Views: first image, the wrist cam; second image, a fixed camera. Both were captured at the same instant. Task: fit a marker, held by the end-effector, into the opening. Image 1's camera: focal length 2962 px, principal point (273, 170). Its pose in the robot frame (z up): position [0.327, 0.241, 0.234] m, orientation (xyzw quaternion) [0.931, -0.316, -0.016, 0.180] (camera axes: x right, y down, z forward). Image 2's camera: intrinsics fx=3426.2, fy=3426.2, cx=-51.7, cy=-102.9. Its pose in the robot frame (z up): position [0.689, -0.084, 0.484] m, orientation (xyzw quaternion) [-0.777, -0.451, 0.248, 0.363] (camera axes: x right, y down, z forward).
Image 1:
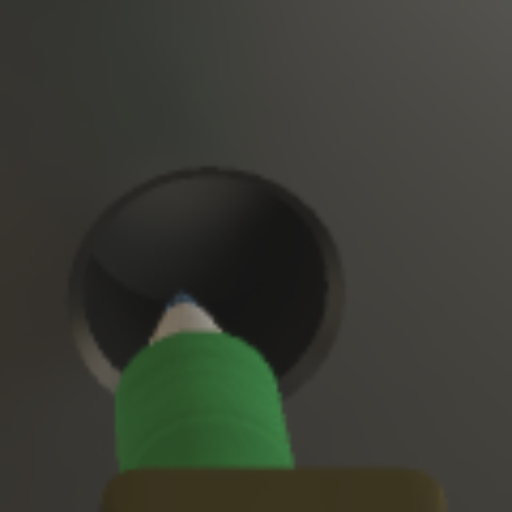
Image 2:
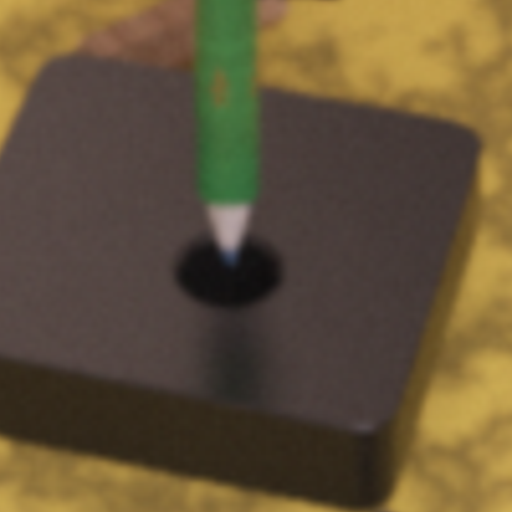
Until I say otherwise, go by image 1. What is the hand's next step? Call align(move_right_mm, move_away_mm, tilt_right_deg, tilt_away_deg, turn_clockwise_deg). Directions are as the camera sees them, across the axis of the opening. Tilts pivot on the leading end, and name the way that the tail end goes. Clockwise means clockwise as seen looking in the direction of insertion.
align(2.0, 0.2, 0, 0, 0)
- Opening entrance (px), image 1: (206, 297)
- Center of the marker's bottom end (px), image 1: (181, 300)
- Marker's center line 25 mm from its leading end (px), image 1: (201, 439)
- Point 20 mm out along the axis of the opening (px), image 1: (224, 406)
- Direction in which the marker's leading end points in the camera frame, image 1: [-0.09, -0.35, 0.93]
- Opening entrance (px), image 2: (228, 269)
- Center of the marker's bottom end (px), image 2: (229, 261)
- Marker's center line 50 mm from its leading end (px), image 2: (226, 63)
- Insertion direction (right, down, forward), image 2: [0.06, 0.79, 0.61]
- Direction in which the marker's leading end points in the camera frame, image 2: [0.06, 0.79, 0.61]
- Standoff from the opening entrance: 0.2 mm
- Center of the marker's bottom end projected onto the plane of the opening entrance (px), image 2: (229, 261)
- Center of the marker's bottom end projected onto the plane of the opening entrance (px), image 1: (181, 299)
